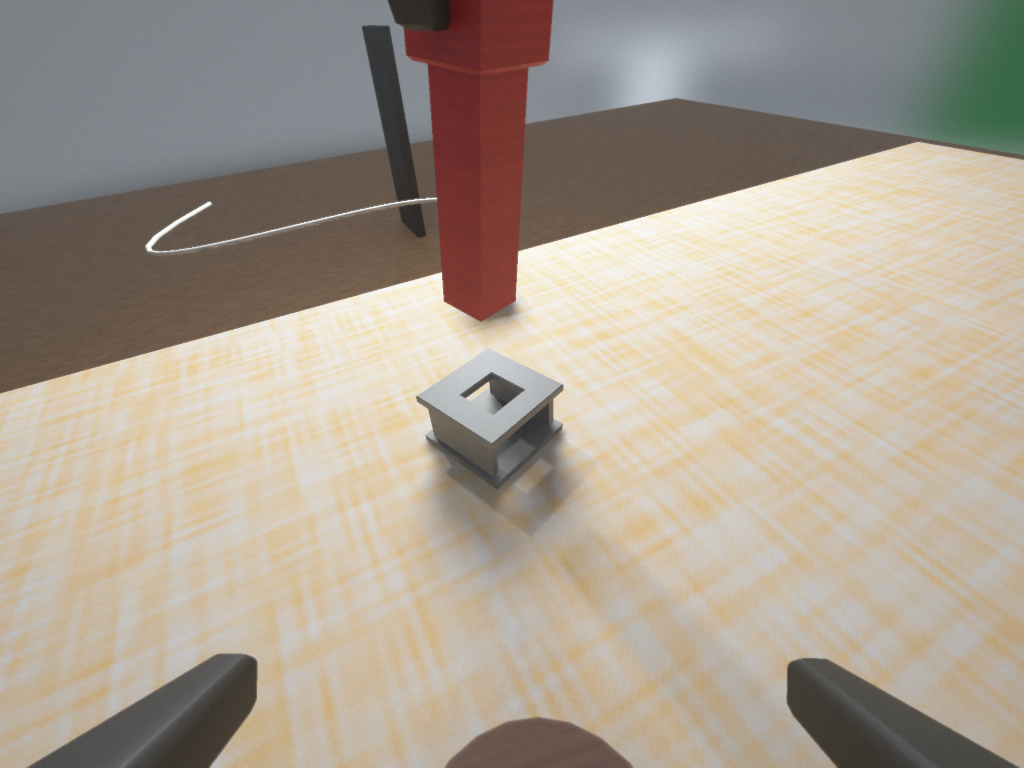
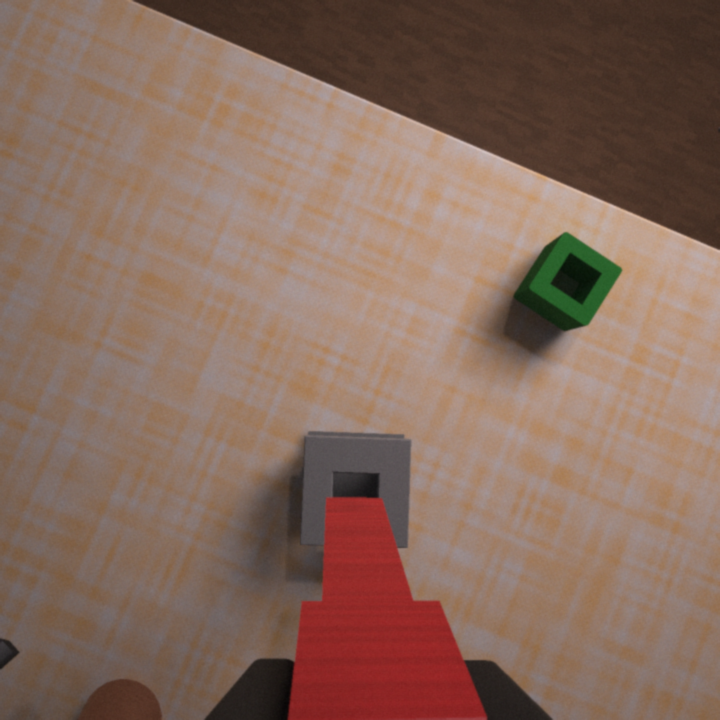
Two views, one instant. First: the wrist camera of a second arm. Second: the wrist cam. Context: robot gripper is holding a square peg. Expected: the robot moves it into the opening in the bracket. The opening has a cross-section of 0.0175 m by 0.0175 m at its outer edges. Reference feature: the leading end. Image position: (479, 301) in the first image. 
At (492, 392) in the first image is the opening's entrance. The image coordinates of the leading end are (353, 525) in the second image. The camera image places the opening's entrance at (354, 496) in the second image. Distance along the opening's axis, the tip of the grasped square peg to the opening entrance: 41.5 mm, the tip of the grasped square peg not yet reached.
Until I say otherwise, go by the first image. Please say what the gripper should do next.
Tilt the square peg's rear end 5° left and 4° away from the camera, pivoting on its leading end. Move the square peg 1.0 mm right and 1.2 mm away from the camera. Then push it straight in.
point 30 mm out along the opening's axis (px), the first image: (485, 328)
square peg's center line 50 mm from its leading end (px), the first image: (478, 138)
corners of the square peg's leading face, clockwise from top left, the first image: (443, 301), (478, 282), (515, 300), (481, 322)
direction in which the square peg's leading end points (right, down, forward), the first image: [-0.04, 0.73, 0.68]
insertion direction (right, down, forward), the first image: [0.05, 0.77, 0.64]
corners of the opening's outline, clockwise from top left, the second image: (333, 473), (378, 474), (376, 520), (331, 519)
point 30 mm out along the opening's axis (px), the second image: (357, 515)
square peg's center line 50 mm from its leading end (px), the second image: (363, 613)
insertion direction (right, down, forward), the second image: [-0.04, 0.06, 1.00]
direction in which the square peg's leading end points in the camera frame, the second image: [-0.05, -0.04, 1.00]
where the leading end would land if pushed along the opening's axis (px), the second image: (350, 497)
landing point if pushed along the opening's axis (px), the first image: (490, 394)
